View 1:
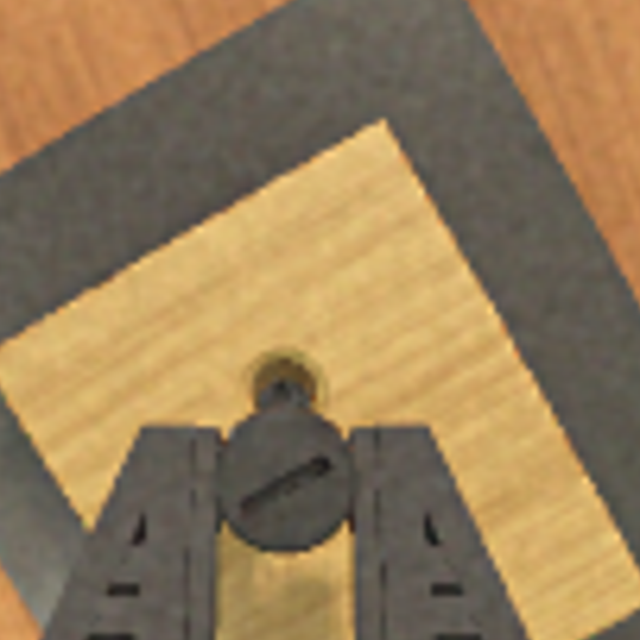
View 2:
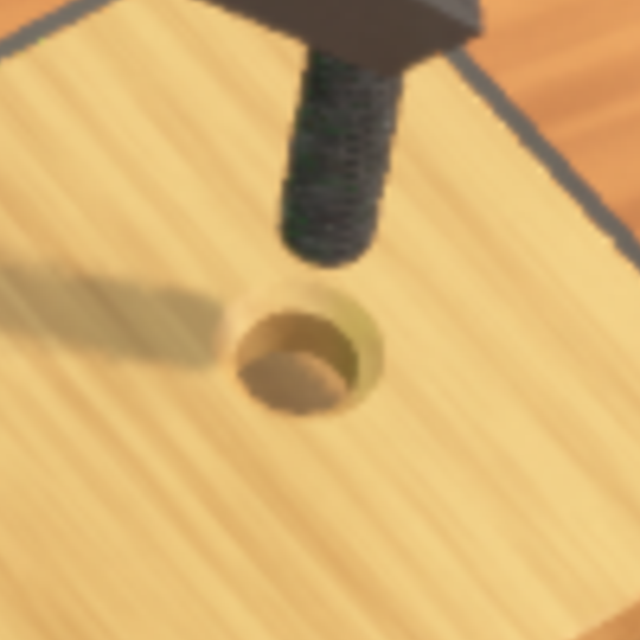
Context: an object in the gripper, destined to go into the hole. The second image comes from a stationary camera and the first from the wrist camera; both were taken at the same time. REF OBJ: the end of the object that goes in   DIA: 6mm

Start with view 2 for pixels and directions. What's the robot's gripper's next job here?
It's lined up and straight, so guide it straight in.
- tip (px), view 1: [284, 406]
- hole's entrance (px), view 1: [283, 392]
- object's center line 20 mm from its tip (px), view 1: [284, 438]
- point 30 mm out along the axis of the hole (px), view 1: [283, 434]
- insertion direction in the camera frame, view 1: [0.00, -0.21, 0.98]
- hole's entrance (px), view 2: [299, 349]
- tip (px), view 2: [325, 230]
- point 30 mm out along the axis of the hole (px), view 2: [358, 42]
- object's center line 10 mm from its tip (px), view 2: [344, 127]
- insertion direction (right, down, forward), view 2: [-0.06, 0.51, 0.86]
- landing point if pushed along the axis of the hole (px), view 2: [302, 351]
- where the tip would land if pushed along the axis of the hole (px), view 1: [284, 391]
